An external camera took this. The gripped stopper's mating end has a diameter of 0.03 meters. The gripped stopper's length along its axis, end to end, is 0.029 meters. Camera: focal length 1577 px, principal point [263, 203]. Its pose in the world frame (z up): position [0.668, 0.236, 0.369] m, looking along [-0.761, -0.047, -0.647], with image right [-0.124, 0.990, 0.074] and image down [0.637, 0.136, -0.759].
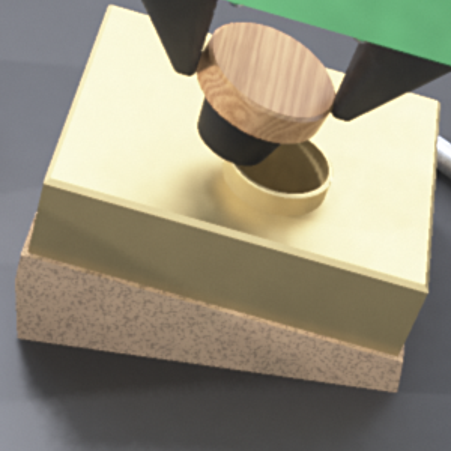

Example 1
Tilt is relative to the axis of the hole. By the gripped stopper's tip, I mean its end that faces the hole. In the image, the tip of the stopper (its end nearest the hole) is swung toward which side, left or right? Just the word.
left
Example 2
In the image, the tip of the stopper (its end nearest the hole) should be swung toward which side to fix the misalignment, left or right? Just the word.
right
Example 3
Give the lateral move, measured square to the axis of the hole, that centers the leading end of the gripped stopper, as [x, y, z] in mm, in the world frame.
[-0.4, 16.3, -3.1]
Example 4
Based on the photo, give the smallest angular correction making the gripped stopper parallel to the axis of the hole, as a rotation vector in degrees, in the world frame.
[11, 1, 0]
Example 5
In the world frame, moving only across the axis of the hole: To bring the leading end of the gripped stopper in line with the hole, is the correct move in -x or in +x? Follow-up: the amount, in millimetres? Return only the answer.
0 mm
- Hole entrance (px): [281, 159]
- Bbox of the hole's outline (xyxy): [233, 126, 329, 194]
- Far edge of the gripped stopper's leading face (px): [239, 116]
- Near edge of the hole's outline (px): [271, 190]
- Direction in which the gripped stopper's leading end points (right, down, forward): [-0.44, 0.66, 0.61]
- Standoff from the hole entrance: 3 mm
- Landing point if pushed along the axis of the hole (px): [229, 145]
